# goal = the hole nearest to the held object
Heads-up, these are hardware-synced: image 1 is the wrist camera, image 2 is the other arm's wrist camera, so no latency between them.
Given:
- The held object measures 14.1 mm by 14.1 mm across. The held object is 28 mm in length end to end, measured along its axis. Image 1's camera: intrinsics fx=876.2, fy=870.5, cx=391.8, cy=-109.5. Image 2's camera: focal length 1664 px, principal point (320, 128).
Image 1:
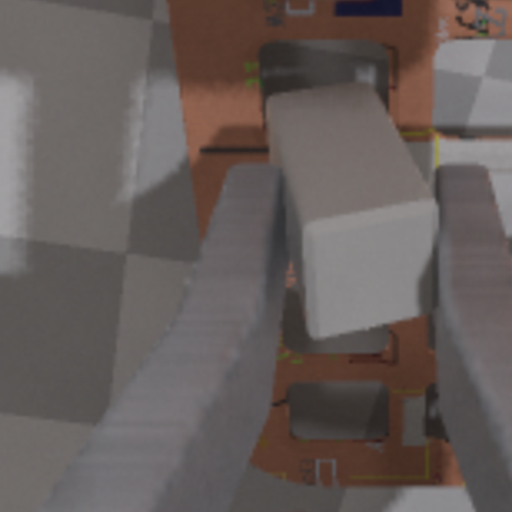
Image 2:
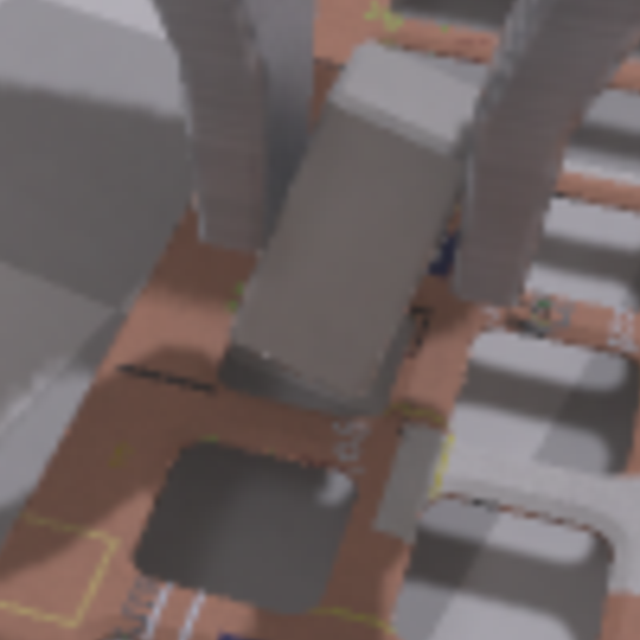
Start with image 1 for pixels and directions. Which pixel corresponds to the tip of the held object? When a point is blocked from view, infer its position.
(321, 131)

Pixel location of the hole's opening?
(323, 96)

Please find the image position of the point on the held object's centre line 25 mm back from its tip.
(367, 253)

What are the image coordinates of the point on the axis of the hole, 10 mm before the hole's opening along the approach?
(318, 149)

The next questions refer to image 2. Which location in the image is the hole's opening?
(318, 339)

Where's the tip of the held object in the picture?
(308, 337)

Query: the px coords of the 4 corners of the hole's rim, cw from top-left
(261, 266), (422, 301), (381, 420), (208, 379)

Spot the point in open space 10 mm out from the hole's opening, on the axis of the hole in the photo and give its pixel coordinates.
(322, 263)

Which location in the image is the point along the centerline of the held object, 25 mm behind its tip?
(404, 125)

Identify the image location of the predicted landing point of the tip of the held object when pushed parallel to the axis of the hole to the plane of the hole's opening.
(306, 361)

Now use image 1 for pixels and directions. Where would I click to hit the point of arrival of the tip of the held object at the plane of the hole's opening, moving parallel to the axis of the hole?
(322, 115)

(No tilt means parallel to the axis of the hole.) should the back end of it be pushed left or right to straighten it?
left

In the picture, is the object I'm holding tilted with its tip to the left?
Yes

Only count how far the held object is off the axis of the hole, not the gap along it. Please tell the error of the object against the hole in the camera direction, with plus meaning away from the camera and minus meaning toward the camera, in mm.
+3.3 mm

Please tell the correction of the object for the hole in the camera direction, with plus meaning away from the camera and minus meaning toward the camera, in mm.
-3.3 mm

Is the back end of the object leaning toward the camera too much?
Yes

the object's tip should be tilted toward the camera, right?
yes

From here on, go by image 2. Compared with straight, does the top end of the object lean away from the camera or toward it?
away
